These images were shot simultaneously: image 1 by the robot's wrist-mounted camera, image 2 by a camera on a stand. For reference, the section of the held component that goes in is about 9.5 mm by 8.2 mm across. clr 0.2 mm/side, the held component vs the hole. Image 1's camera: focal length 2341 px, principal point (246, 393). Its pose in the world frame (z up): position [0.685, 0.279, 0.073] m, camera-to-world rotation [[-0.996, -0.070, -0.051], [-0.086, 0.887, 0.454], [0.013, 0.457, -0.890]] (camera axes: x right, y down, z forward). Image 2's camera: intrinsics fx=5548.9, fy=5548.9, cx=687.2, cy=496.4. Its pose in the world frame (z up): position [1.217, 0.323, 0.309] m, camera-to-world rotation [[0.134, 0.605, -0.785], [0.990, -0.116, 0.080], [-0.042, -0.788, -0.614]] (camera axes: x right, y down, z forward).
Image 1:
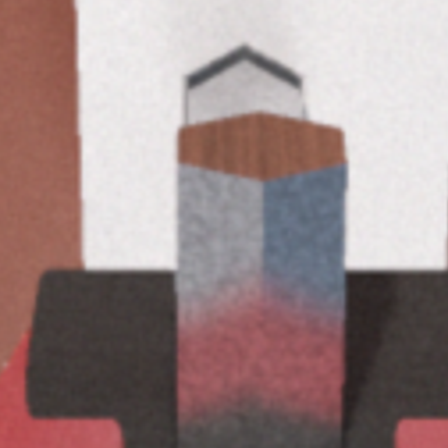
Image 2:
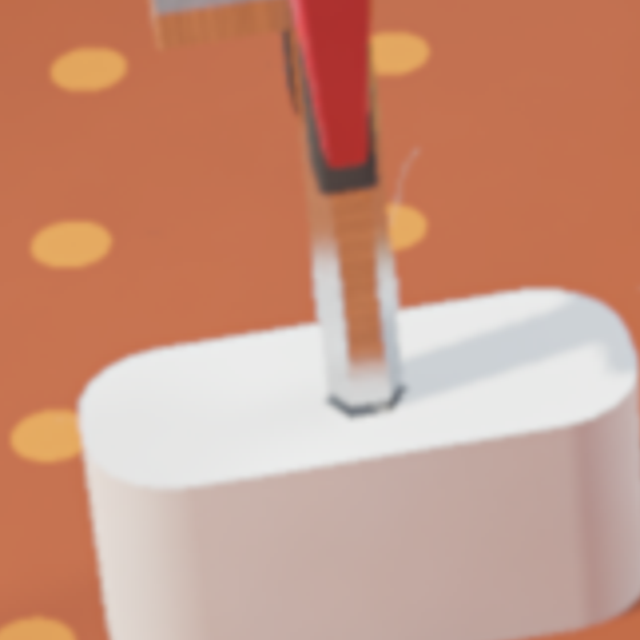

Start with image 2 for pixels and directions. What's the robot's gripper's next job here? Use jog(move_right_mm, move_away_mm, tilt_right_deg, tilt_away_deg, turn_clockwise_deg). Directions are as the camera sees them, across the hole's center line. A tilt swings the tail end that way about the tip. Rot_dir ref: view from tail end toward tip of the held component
jog(0.0, 0.0, 0, 0, 0)
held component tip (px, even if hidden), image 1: (244, 118)
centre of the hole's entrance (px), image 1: (244, 112)
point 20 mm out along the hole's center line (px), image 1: (247, 216)
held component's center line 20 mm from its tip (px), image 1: (248, 224)
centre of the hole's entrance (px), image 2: (366, 394)
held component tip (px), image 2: (365, 385)
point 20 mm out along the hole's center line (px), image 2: (353, 259)
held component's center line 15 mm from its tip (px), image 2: (355, 284)
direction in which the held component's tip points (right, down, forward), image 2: [0.04, 0.79, 0.61]
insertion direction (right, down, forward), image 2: [0.04, 0.79, 0.61]
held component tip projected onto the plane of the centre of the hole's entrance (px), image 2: (366, 394)
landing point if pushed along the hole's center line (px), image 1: (244, 112)
